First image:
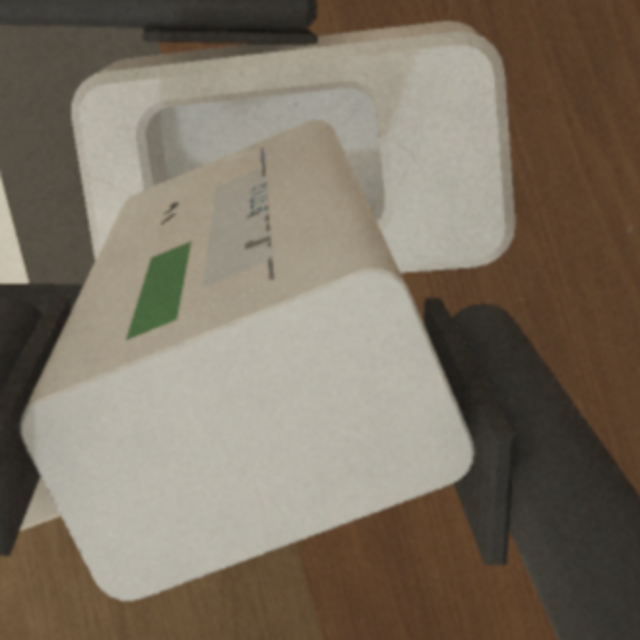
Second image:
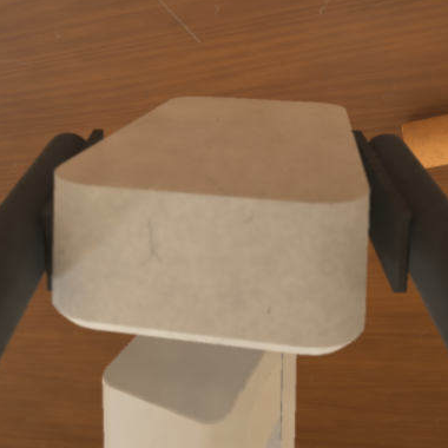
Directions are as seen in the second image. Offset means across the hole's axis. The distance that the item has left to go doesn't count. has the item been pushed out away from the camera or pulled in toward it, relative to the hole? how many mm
pulled in toward the camera, 1.1 mm
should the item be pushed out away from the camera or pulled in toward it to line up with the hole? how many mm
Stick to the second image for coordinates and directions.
pushed out away from the camera, 1.1 mm
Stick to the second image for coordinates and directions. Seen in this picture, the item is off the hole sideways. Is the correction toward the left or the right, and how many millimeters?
Toward the right, 3.4 mm
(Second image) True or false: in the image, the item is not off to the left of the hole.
False
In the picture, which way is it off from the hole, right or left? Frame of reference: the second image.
left
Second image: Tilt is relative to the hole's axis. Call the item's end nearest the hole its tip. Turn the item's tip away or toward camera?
away
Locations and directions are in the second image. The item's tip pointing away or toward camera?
toward
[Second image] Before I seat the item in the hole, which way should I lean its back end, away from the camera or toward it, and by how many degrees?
Toward the camera, by 6 degrees.
